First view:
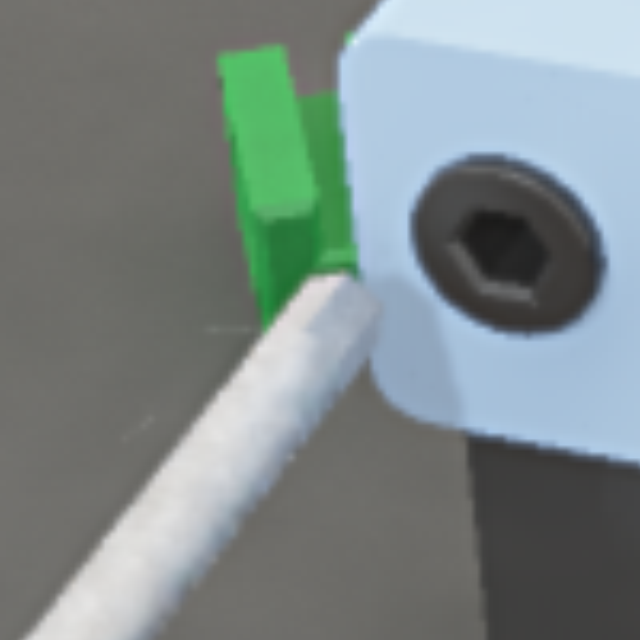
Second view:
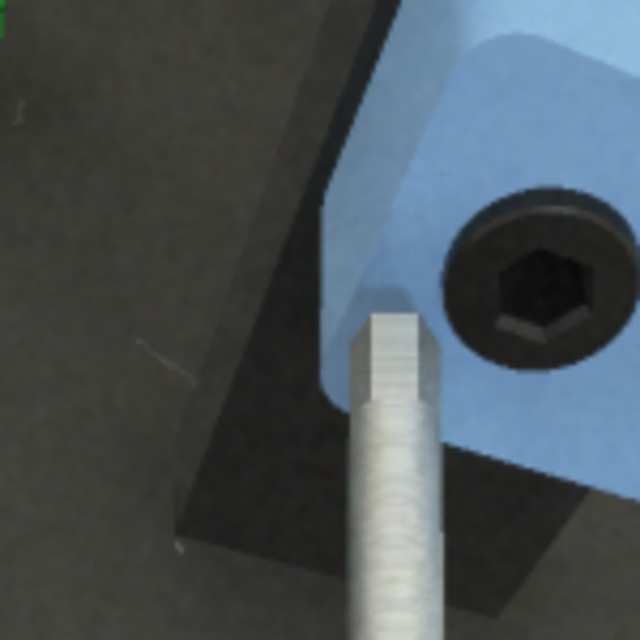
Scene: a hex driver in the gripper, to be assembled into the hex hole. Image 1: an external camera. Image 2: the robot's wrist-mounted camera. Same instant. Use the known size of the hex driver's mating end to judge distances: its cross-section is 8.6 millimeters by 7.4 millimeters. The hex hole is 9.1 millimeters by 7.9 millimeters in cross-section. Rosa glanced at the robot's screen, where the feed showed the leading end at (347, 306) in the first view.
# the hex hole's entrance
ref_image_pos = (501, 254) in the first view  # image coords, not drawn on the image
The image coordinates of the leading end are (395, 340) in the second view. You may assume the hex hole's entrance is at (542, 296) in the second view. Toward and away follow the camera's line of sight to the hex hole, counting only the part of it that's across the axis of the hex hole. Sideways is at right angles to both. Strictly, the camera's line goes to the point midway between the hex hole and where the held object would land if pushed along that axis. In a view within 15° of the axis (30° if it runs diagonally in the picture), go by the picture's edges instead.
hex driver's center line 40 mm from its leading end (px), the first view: (143, 572)
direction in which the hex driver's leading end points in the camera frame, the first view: [0.31, -0.46, 0.84]
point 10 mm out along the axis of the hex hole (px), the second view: (544, 385)
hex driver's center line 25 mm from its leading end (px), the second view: (395, 572)
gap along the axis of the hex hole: 5.6 mm
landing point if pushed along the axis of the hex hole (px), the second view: (395, 291)
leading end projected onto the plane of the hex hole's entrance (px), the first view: (374, 271)
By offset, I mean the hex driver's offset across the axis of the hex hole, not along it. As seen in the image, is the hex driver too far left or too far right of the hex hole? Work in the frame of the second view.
Too far left
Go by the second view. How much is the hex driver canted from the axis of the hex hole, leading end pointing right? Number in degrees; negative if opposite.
0
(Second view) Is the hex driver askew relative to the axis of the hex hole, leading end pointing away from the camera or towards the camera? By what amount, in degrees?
0°
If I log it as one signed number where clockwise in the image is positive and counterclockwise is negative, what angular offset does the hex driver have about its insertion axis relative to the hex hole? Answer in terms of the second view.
-22°
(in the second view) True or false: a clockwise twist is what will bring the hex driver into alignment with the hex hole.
True
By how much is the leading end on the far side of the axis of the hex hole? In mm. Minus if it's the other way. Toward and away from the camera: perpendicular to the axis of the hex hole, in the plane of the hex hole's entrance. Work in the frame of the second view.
-1.5
